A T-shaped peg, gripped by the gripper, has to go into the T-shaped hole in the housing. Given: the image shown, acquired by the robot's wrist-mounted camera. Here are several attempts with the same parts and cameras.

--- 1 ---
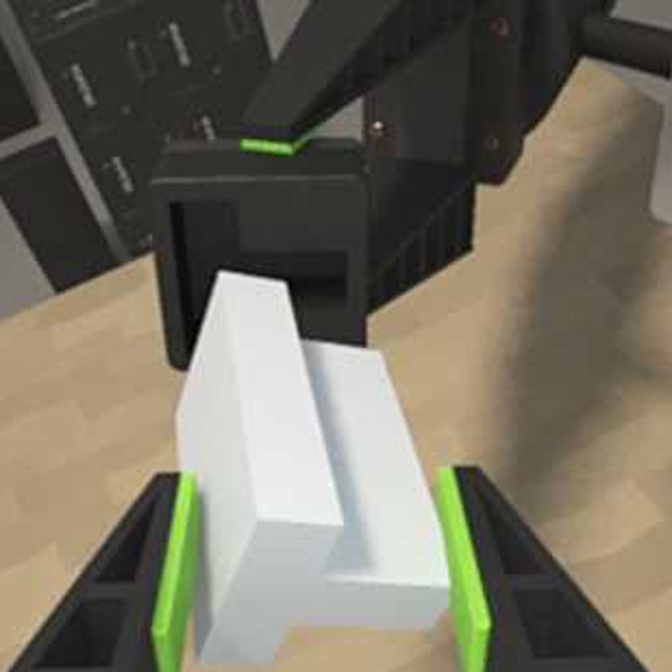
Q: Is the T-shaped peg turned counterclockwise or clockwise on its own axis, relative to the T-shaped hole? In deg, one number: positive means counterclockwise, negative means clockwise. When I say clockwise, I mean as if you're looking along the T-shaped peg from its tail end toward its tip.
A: -18.8
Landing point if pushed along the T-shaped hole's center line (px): (290, 283)
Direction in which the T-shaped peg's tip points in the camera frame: [-0.16, -0.68, 0.71]

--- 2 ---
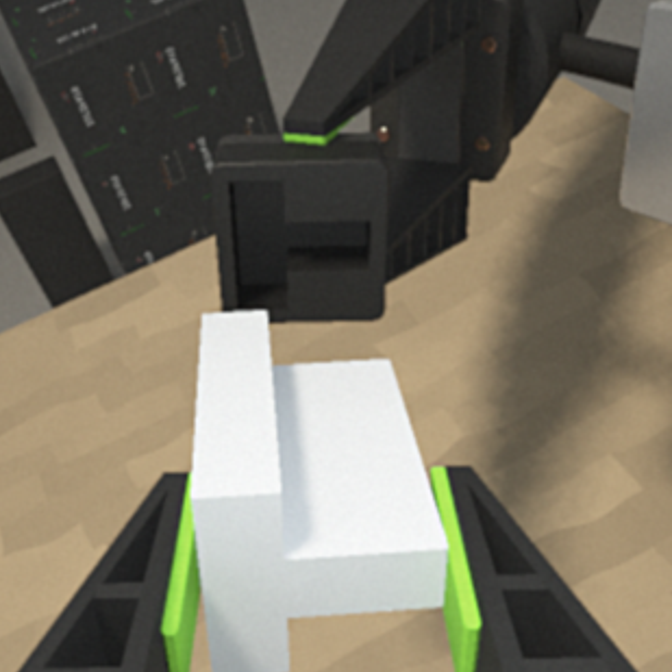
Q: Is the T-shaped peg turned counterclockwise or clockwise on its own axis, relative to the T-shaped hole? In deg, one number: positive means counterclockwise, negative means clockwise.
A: 0.0
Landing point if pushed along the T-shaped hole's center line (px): (300, 237)
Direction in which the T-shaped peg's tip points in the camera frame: [-0.08, -0.53, 0.85]

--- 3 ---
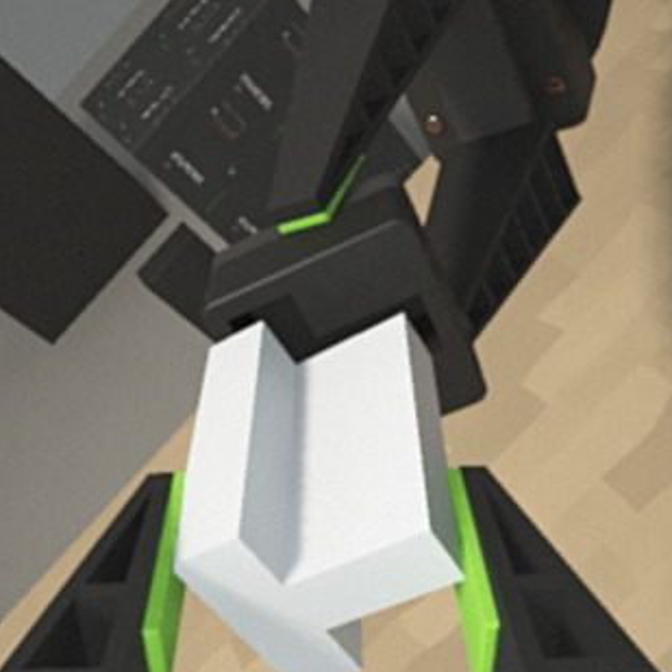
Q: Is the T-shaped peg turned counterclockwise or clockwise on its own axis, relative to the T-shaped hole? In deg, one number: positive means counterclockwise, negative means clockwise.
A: +5.0
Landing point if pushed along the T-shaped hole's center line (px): (334, 335)
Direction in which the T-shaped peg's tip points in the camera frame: [0.02, -0.61, 0.79]

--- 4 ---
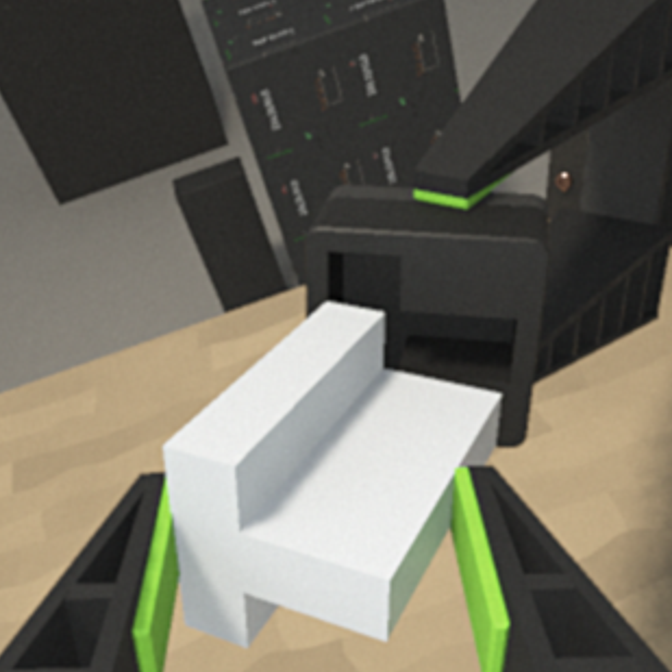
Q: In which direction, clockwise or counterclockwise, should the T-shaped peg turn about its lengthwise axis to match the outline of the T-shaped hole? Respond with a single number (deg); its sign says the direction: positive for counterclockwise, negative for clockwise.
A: 0.0
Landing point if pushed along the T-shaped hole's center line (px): (417, 363)
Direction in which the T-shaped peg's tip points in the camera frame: [0.44, -0.46, 0.77]

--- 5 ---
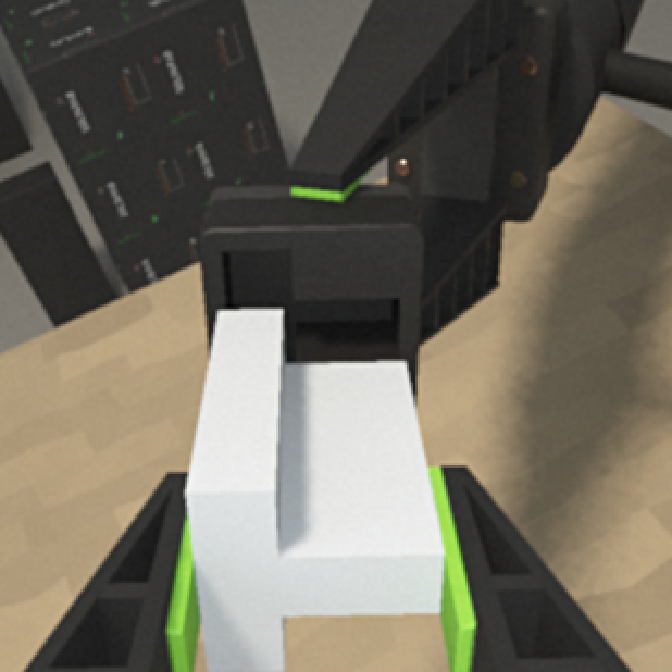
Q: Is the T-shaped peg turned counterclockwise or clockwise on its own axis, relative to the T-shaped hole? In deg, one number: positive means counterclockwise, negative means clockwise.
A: 0.0
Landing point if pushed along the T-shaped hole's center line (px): (313, 329)
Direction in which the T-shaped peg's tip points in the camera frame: [-0.01, -0.53, 0.85]

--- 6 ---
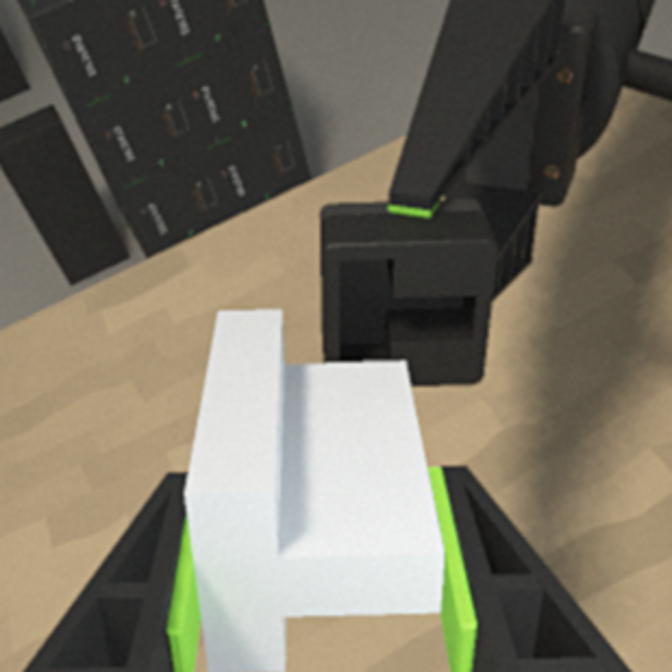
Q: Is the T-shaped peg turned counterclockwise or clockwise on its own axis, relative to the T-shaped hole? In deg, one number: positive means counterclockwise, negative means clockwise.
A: +0.3
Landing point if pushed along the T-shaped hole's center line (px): (308, 231)
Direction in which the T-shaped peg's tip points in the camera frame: [-0.01, -0.53, 0.85]

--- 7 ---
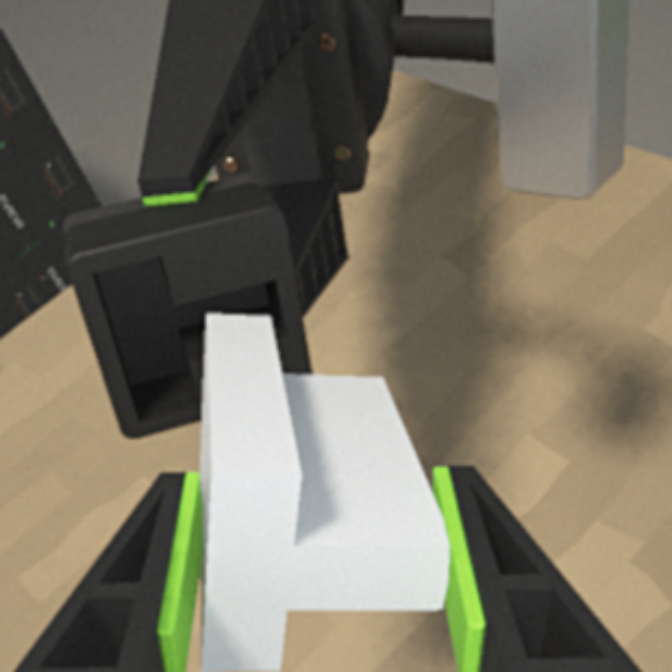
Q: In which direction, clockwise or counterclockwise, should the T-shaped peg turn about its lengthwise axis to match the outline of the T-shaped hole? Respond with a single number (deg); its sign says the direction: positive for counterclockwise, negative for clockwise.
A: +15.0
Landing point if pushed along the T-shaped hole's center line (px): (256, 331)
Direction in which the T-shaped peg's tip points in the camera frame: [-0.11, -0.47, 0.88]

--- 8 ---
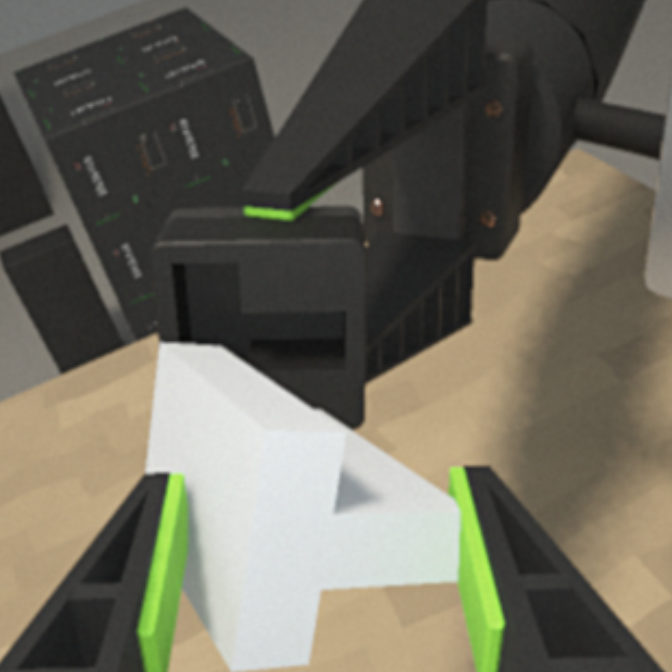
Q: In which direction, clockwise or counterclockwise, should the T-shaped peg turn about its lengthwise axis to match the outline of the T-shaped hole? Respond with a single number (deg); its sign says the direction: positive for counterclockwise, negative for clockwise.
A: +12.6
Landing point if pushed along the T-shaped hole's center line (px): (249, 364)
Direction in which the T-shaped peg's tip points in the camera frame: [-0.40, -0.27, 0.88]
